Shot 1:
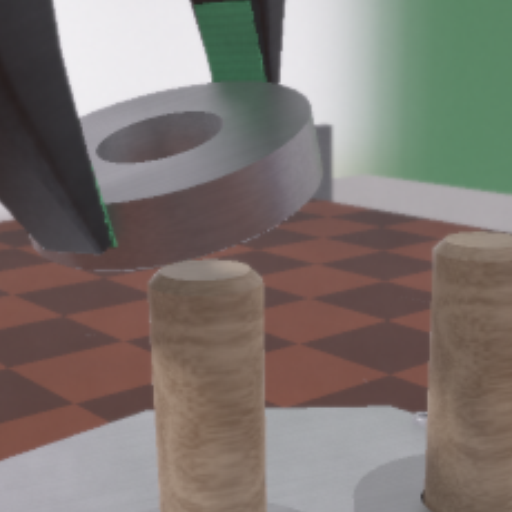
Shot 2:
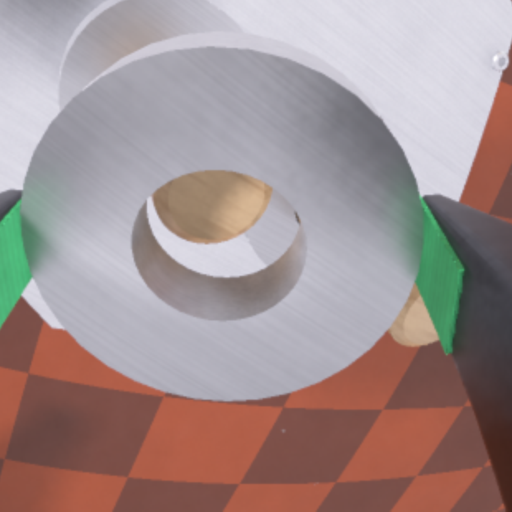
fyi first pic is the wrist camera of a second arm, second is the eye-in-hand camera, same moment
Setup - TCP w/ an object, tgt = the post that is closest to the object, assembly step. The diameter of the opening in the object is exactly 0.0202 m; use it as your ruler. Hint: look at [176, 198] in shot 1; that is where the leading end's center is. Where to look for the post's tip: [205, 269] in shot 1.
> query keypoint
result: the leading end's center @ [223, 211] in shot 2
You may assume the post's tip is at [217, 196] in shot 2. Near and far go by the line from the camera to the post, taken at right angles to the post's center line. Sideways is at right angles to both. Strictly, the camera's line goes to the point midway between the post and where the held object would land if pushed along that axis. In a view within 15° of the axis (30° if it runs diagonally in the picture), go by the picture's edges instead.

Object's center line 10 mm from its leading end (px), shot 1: [160, 139]
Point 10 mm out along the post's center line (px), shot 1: [203, 208]
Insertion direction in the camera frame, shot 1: [0.01, 0.95, 0.31]
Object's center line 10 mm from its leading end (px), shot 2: [218, 248]
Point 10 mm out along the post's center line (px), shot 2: [234, 227]
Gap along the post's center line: 11.7 mm
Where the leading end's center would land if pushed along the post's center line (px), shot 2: [203, 175]
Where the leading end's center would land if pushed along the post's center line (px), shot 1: [179, 269]
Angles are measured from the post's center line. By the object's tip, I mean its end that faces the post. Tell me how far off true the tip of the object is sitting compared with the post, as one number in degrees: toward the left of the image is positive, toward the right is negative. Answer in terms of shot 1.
-12°
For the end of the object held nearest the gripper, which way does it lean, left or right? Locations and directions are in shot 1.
left
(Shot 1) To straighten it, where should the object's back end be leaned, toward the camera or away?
It should be leaned away from the camera.
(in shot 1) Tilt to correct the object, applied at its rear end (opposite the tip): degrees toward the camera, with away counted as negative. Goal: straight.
-13°
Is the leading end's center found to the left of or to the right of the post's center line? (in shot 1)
Left
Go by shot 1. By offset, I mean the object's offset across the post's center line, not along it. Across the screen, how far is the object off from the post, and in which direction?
4.1 mm to the left
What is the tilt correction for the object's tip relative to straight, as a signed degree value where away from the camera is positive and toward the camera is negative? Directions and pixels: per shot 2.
-10°
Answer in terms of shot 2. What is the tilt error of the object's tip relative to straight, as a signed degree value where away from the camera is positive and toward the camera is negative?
+10°
